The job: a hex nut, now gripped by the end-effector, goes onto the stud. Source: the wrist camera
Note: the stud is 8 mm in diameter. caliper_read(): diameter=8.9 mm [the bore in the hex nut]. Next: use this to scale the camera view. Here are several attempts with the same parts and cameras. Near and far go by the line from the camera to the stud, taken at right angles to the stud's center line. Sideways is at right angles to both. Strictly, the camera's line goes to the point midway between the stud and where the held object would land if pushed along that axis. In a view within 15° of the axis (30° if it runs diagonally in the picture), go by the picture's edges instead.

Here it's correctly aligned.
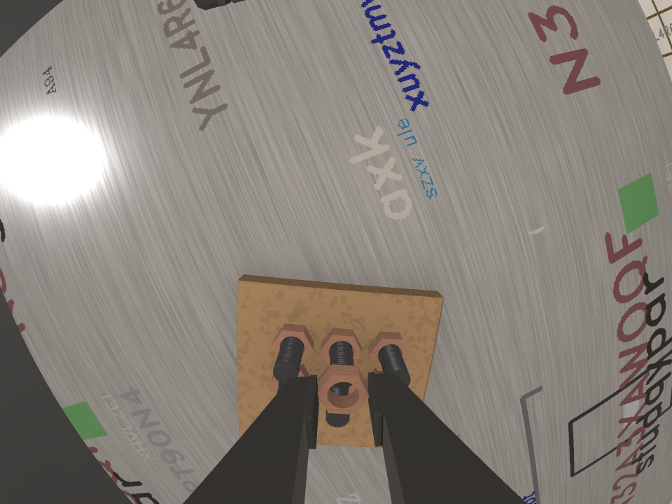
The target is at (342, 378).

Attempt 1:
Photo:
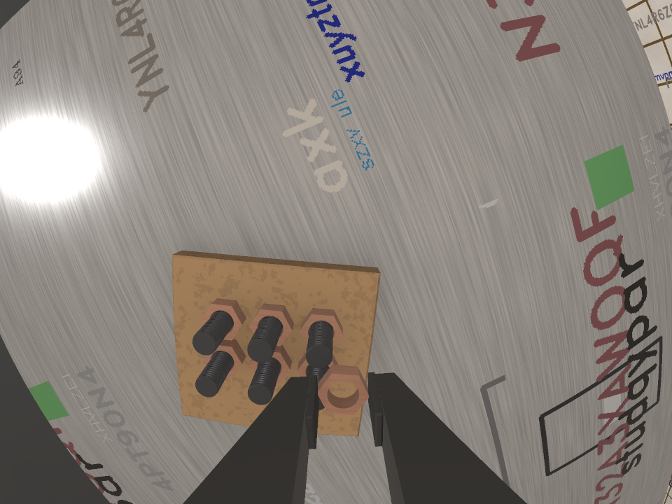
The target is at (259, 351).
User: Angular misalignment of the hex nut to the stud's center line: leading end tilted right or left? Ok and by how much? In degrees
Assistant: Right, 2°
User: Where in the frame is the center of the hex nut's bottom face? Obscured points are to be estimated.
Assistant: (342, 384)
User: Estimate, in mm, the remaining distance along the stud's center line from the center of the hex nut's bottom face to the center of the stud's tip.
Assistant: 0.8 mm

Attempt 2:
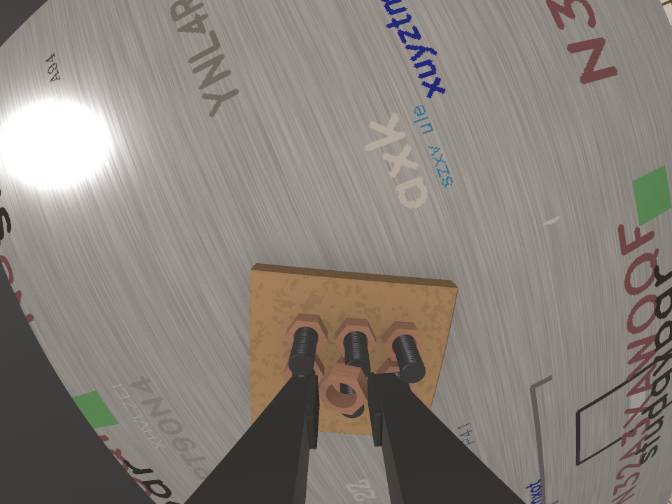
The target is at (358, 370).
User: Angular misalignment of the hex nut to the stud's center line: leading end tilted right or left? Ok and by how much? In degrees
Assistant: Right, 13°
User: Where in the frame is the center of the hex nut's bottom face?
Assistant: (346, 382)
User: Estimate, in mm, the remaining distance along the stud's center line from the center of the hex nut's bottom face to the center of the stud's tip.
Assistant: 3.8 mm

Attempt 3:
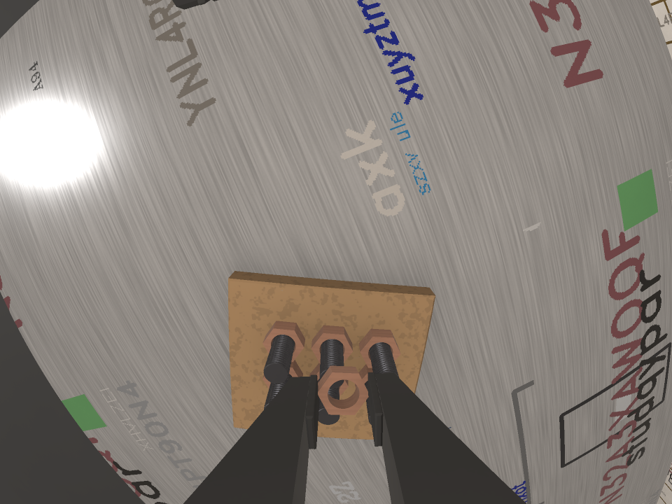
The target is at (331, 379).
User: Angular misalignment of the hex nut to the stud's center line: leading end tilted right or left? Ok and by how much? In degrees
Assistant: Left, 5°
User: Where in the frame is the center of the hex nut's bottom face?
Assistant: (341, 386)
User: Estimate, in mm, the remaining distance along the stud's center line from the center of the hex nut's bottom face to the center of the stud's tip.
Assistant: 4.4 mm

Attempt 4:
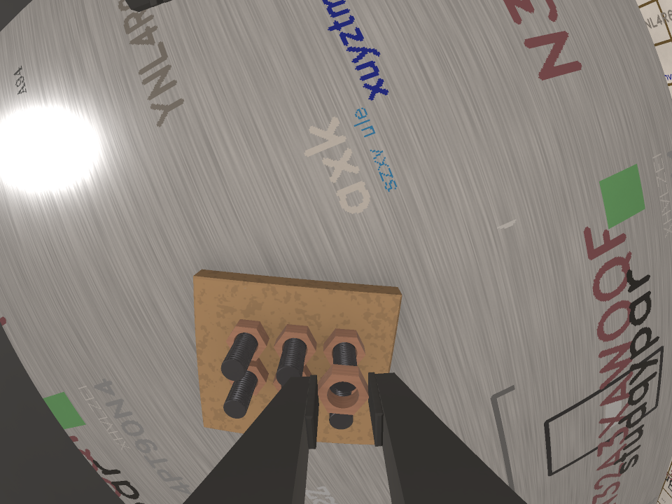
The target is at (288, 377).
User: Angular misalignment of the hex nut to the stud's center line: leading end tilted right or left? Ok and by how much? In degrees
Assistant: Right, 3°
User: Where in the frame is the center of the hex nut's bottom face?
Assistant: (343, 383)
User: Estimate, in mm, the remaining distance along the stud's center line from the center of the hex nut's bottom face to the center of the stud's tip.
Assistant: 1.8 mm

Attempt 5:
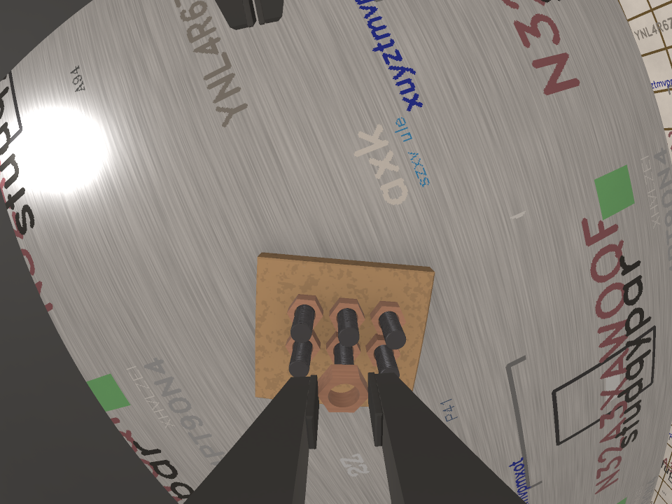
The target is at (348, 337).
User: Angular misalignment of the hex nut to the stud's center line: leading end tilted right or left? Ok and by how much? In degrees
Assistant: Left, 3°
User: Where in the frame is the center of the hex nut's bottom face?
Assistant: (341, 381)
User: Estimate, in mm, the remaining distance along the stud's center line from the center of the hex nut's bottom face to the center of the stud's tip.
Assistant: 26.7 mm

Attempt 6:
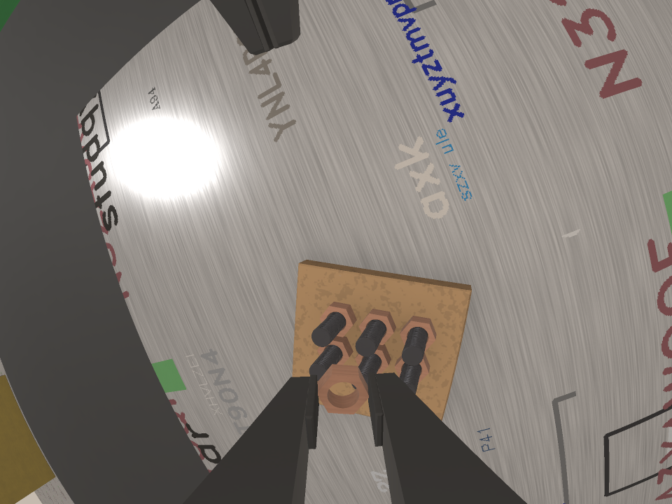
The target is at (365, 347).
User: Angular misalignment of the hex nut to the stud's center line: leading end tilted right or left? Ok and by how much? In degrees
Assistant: Left, 17°
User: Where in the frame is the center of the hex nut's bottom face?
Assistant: (342, 383)
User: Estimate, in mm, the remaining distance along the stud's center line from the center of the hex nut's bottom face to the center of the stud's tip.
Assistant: 27.5 mm
